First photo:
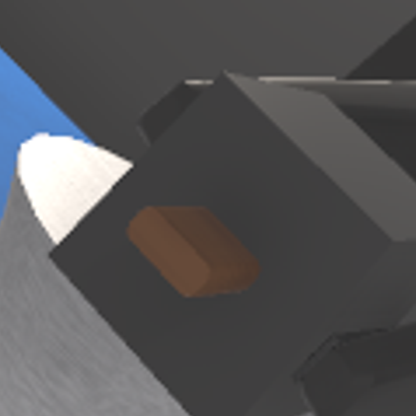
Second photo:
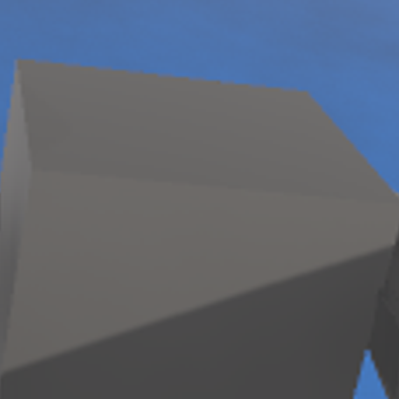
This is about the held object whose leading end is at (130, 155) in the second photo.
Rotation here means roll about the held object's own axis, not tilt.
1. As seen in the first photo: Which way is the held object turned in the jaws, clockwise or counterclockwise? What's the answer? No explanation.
Counterclockwise

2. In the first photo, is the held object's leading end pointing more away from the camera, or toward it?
Toward

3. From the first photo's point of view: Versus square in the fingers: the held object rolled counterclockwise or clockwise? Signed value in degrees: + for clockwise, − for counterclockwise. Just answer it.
-8

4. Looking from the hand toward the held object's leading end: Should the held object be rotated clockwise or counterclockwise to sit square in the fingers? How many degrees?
8 degrees counterclockwise
